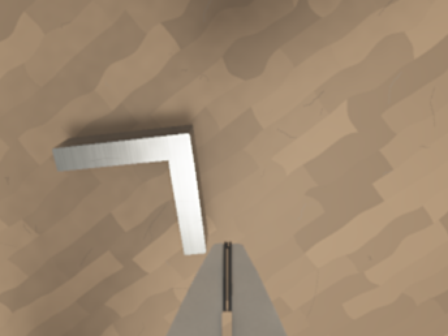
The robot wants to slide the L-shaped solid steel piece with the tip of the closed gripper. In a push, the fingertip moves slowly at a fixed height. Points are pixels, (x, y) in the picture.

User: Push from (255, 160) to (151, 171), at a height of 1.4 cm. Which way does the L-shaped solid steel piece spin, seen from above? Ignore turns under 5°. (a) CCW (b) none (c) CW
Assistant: b
